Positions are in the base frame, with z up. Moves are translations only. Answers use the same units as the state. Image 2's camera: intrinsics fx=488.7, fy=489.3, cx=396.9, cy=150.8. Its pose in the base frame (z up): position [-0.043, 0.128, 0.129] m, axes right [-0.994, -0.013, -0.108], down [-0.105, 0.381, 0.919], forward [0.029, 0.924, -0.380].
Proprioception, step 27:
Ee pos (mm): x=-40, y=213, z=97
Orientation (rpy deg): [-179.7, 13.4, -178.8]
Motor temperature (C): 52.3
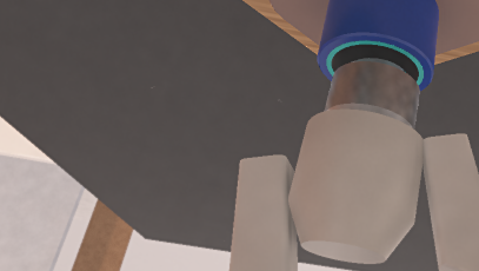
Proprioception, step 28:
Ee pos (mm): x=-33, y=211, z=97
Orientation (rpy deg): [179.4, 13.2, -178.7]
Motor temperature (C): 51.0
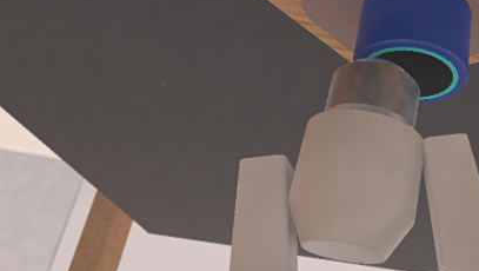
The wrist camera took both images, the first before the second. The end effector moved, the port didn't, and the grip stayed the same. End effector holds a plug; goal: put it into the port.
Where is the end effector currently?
x=-33, y=211, z=97

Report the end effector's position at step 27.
x=-40, y=213, z=97
